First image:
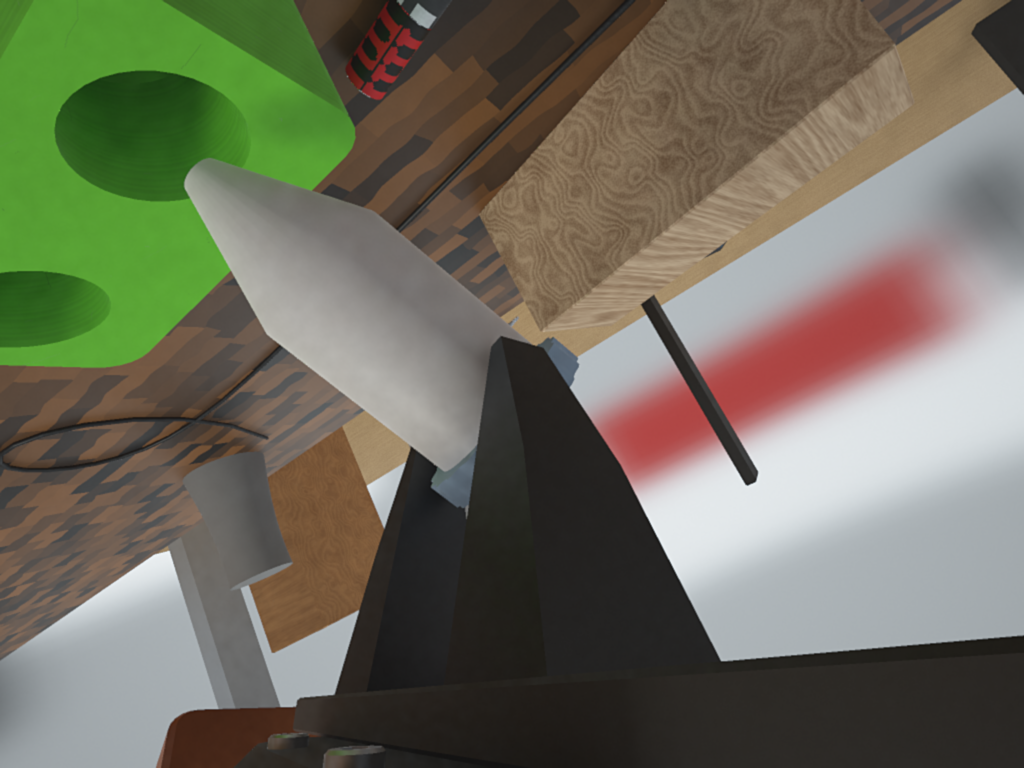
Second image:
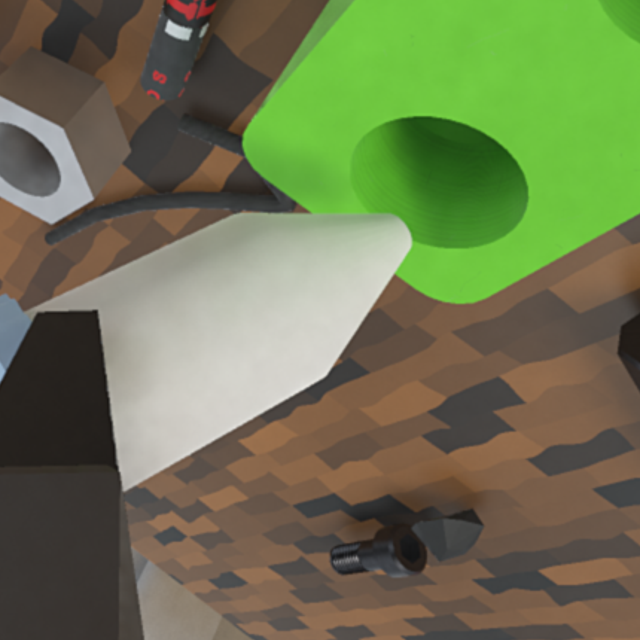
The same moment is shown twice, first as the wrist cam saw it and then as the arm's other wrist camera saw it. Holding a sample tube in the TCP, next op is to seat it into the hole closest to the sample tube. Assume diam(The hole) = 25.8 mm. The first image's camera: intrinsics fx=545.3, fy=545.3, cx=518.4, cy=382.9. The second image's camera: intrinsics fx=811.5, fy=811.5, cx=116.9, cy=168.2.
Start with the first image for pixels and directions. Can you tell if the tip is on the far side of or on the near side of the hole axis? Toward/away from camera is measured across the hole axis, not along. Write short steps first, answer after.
The first image: tip at (201, 175), hole at (162, 144)
The second image: tip at (395, 233), hole at (434, 185)
Let g be the gap along the axis, d the offset away from the first image's camera, and s the offset to the right in the first image
s ≈ 3.5 mm
In the first image it looks 4.8 mm out along the axis: 0.71 g + 0.7 d - 0.02 s = 4.8
In the second image it looks 8.4 mm out along the axis: 0.67 g - 0.7 d + 0.24 s = 8.4
Solving: g = 9.0 mm, d = -2.2 mm
So: Near side
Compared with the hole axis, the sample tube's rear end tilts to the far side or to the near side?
Far side
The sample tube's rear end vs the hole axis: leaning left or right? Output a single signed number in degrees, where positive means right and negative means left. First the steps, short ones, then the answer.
Tip at (201, 175)
50 mm back along its center line: (461, 385)
If it were straight, that would be at (319, 479)
The difference has a component of 174.8 px right
At about 6.92 px/mm, that's 174.8 / 6.92 = 25.3 mm
Its rear end leans asin(25.3 / 50) = 30° that way, so its tip points left
So: 30
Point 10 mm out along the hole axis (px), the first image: (181, 195)
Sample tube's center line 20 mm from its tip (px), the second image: (287, 288)
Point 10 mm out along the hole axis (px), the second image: (417, 230)
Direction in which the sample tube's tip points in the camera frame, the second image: [0.87, -0.37, 0.33]
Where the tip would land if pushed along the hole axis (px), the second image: (411, 194)
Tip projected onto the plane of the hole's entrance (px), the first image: (183, 129)
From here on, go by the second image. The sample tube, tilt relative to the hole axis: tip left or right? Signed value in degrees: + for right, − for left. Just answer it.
32
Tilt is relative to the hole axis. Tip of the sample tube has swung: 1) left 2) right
2
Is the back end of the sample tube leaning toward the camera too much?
No
